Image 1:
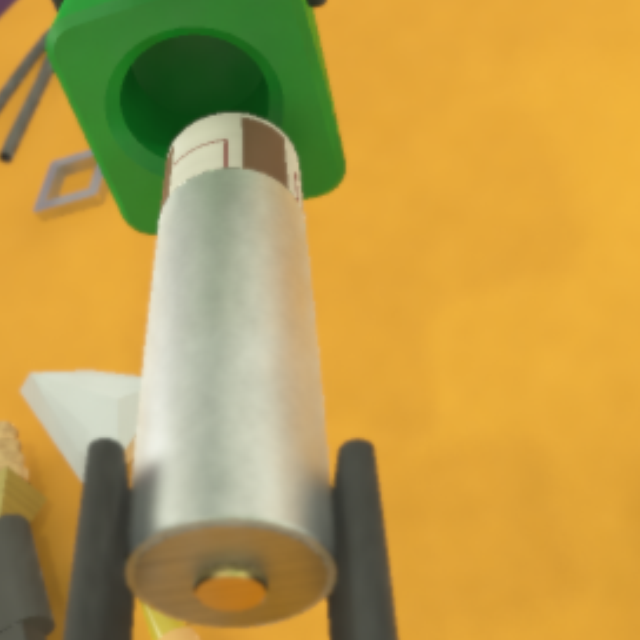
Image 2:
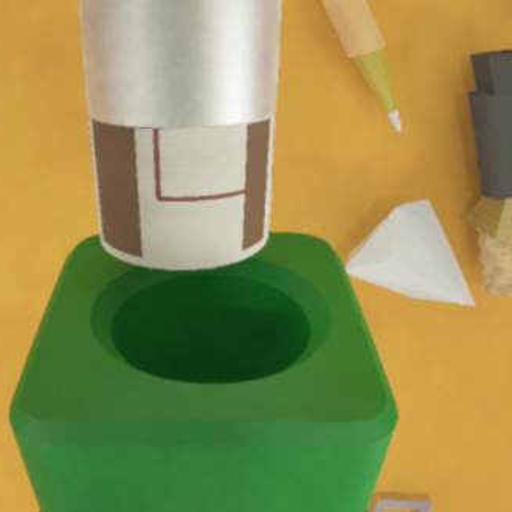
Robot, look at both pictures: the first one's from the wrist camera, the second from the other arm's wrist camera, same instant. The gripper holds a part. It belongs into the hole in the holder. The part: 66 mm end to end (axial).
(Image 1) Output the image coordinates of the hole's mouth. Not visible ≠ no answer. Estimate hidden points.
(194, 108)
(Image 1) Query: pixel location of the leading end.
(232, 169)
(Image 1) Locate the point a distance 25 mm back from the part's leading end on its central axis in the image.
(231, 281)
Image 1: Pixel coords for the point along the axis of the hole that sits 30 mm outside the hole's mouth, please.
(184, 232)
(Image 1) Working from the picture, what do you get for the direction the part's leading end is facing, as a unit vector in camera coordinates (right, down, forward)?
[0.00, -0.77, 0.64]
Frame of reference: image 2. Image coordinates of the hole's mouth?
(210, 306)
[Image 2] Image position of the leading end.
(184, 233)
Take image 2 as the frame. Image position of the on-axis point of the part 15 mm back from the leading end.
(181, 102)
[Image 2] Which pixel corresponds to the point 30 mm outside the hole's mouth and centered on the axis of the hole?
(213, 1)
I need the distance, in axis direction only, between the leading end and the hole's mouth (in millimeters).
4.3
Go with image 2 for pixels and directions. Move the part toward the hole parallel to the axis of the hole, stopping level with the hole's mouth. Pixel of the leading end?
(185, 266)
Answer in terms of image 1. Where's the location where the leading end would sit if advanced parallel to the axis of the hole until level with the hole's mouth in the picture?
(232, 154)
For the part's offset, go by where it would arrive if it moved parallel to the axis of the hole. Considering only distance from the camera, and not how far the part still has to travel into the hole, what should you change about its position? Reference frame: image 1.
Move it closer to the camera
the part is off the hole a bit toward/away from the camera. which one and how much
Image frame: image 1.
away, 7.2 mm
